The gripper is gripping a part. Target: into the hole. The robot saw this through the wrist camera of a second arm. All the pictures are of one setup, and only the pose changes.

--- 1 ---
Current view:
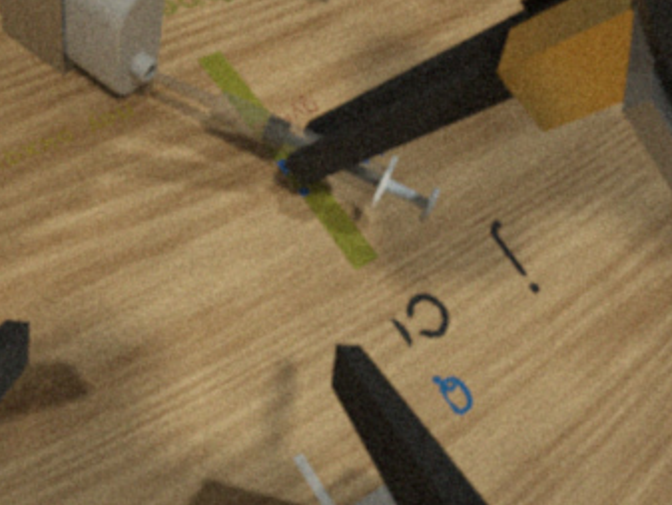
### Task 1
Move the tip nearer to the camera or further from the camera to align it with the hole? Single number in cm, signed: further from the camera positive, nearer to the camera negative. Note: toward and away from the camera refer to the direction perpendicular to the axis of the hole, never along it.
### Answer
-0.1
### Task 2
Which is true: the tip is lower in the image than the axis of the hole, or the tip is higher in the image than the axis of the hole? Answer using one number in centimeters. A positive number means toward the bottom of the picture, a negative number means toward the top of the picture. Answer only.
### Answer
0.0
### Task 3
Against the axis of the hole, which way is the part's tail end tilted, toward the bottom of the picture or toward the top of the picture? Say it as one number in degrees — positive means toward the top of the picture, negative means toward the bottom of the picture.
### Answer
10
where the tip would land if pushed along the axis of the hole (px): (151, 73)

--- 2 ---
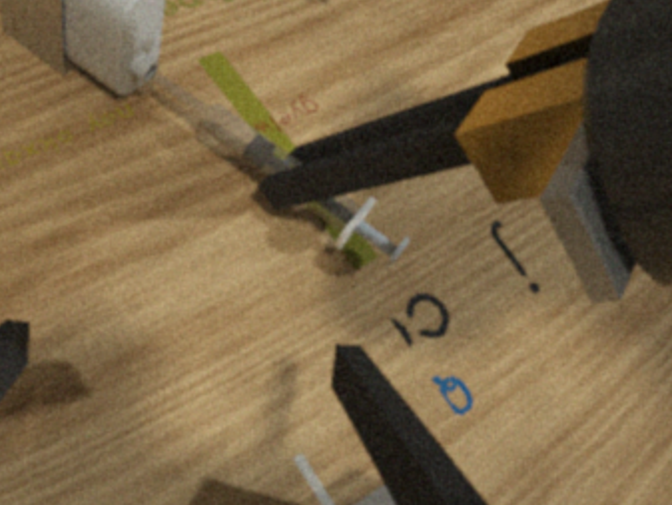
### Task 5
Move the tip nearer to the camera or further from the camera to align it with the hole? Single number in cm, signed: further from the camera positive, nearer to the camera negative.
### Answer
-0.3
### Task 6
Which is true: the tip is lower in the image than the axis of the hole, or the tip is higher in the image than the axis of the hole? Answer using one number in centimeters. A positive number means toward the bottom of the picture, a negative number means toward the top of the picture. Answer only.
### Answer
0.1
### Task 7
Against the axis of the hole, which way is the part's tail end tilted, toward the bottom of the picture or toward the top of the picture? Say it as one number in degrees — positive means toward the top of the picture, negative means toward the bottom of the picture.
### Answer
0
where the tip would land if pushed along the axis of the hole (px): (153, 75)

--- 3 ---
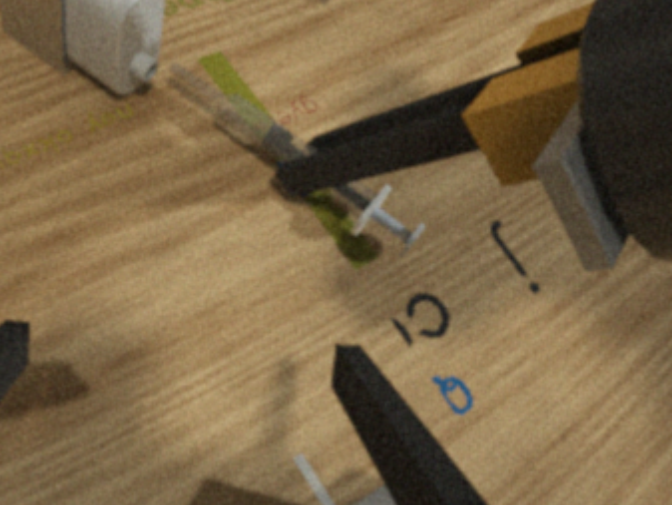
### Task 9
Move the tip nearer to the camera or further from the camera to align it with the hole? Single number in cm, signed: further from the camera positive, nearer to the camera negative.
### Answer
-0.9
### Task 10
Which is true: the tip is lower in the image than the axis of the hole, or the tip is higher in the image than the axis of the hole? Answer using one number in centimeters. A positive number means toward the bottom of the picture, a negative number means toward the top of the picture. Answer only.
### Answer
-0.5
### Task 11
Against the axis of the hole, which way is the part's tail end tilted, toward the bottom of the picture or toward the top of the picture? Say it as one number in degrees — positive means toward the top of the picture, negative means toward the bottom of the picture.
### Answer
0
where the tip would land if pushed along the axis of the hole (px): (169, 64)

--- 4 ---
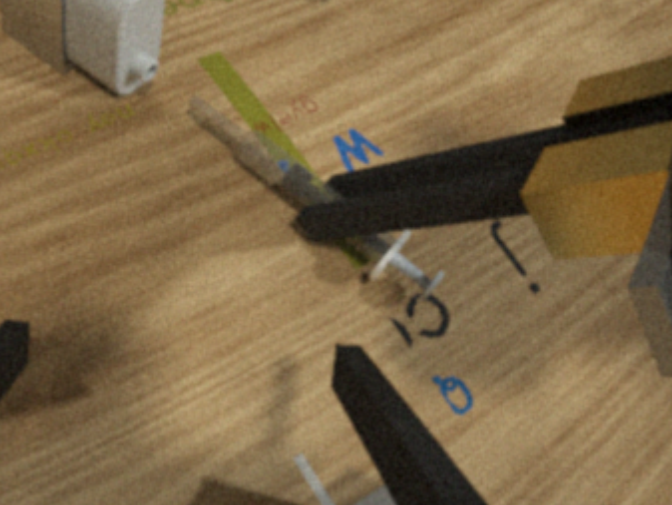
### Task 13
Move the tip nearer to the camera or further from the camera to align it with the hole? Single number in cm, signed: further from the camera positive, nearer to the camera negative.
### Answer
-0.7
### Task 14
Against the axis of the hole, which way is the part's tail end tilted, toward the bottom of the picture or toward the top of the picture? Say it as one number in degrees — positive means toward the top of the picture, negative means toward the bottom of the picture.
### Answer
-2
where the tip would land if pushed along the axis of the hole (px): (158, 75)

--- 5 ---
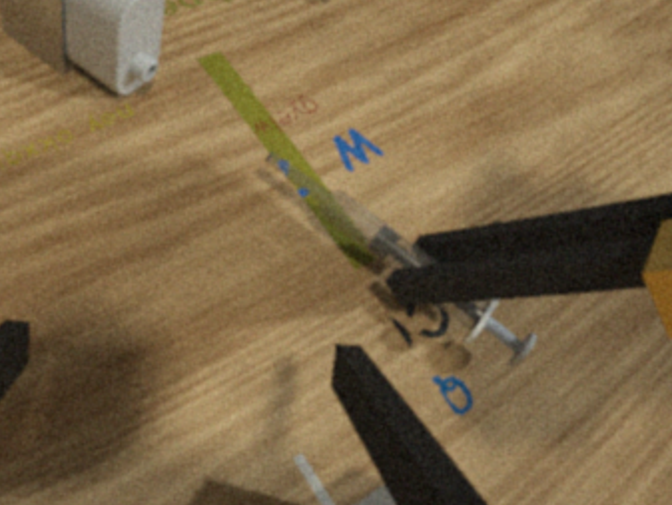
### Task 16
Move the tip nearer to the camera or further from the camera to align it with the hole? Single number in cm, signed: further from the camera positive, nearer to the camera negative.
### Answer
0.0
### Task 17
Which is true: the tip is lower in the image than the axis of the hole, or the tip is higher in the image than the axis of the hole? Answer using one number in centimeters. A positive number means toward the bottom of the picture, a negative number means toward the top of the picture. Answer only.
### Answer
0.0
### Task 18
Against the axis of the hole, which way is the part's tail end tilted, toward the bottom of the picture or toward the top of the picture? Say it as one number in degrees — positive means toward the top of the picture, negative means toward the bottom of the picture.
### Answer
0
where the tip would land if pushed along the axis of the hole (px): (151, 72)

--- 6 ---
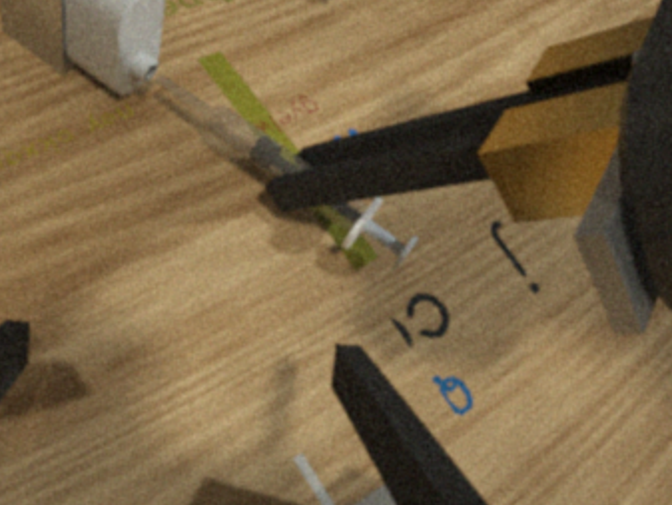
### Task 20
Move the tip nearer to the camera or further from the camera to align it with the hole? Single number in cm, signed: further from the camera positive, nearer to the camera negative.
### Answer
-0.3
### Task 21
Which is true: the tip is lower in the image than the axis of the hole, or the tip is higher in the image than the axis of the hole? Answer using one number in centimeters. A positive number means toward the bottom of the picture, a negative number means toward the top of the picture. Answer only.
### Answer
0.0
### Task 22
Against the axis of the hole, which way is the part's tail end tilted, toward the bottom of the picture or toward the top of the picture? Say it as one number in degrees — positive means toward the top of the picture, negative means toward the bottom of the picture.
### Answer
1
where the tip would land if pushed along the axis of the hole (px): (153, 75)

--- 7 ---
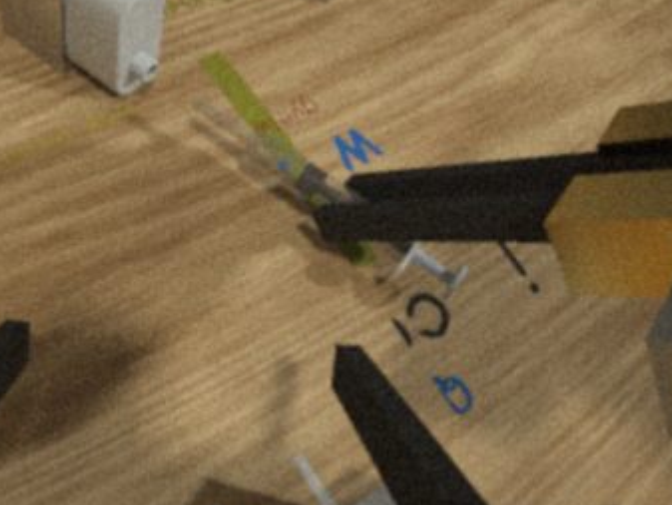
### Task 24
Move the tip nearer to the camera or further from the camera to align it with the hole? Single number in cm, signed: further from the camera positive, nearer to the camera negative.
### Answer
0.1
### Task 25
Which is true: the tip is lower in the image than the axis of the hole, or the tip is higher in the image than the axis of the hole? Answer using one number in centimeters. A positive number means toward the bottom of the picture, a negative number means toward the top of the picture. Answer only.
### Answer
0.0
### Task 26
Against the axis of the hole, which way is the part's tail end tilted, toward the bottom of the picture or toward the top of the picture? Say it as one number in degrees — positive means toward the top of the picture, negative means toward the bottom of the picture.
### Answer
2
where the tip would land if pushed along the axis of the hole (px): (150, 70)

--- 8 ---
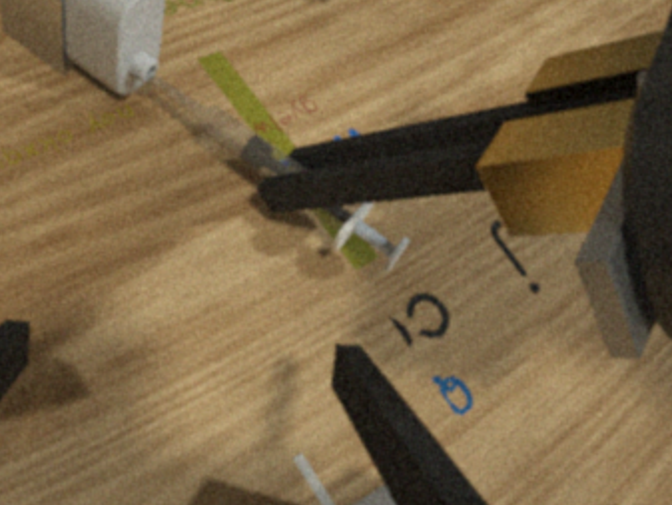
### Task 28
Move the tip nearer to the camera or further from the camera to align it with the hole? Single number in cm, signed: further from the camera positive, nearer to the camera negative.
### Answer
-0.3
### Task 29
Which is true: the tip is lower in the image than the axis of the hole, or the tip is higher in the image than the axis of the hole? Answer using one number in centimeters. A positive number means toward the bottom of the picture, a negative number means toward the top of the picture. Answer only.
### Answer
0.2
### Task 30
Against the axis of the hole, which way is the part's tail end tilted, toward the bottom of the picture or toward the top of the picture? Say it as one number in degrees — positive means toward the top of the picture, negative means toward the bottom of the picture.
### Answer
1
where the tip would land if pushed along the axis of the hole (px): (150, 78)
